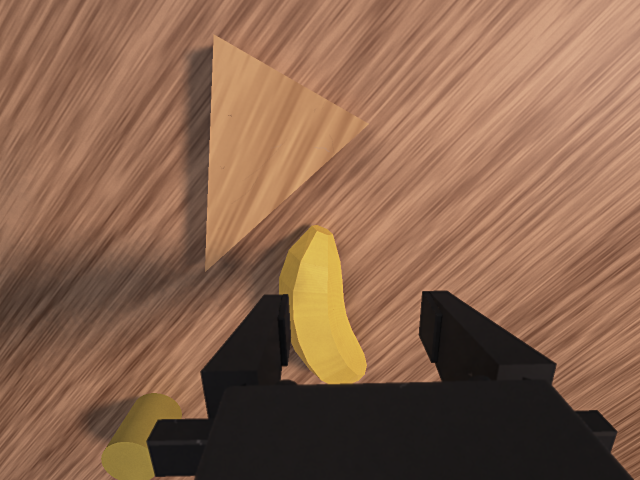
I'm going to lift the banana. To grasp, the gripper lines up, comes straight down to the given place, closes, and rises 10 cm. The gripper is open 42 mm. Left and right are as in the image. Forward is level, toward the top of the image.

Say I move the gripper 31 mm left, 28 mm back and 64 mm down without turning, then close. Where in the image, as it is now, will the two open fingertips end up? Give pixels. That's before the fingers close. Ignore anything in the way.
(242, 297) and (322, 295)

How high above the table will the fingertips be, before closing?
18 mm

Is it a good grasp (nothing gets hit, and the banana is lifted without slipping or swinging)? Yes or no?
No

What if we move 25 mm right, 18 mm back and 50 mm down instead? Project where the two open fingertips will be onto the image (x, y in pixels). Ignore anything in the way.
(351, 293) and (440, 291)

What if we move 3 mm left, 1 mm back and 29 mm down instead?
(288, 281) and (393, 278)

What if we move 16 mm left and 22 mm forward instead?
(236, 252) and (375, 249)

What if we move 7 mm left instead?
(267, 316) and (396, 313)

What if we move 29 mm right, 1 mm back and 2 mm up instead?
(381, 321) and (513, 318)

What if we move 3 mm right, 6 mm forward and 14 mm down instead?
(300, 280) and (419, 277)

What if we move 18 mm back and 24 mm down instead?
(295, 324) and (398, 321)
